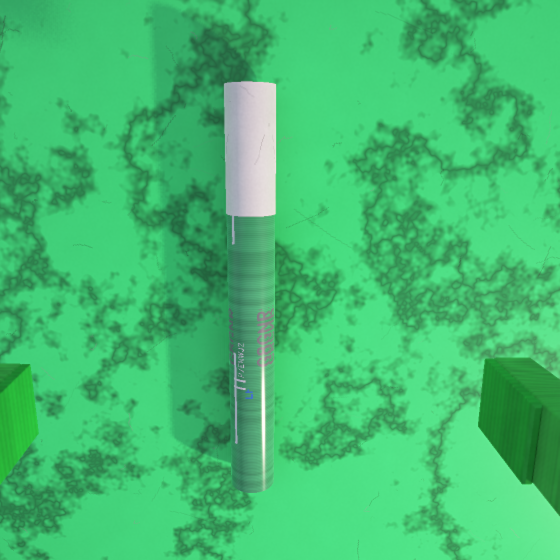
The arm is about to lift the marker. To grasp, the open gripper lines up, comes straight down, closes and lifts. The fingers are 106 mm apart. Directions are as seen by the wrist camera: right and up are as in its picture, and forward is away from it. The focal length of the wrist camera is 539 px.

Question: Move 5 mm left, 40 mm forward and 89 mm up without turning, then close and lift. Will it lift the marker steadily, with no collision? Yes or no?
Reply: Yes

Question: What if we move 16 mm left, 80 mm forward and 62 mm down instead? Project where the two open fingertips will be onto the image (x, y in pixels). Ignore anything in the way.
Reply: (88, 513) and (363, 507)
